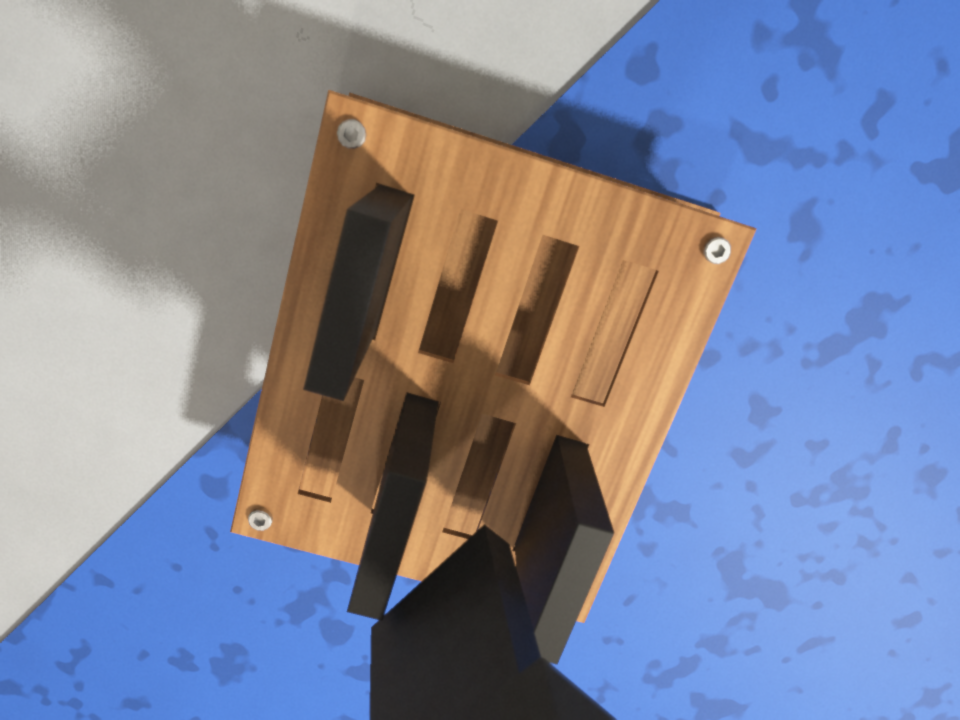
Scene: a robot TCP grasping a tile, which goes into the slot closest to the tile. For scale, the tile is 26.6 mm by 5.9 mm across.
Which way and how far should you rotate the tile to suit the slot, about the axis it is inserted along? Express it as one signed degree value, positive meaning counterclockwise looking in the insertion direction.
+28°

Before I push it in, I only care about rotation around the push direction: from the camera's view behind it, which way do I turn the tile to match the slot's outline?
Counterclockwise

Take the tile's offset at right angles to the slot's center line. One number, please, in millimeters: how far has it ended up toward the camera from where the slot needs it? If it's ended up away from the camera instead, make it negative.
-5.5 mm

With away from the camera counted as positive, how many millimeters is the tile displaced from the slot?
5.5 mm

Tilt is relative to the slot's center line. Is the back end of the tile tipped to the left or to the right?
right

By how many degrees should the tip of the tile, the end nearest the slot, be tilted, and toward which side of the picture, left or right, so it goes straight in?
8° to the right

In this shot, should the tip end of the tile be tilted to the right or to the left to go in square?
It should be tilted to the right.

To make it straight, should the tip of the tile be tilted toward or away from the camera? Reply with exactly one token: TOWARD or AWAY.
AWAY

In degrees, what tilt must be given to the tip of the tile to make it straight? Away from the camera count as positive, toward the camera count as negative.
+2°

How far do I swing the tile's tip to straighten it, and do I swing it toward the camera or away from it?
2°, away from the camera

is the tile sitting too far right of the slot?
no

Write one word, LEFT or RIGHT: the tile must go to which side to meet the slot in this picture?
RIGHT
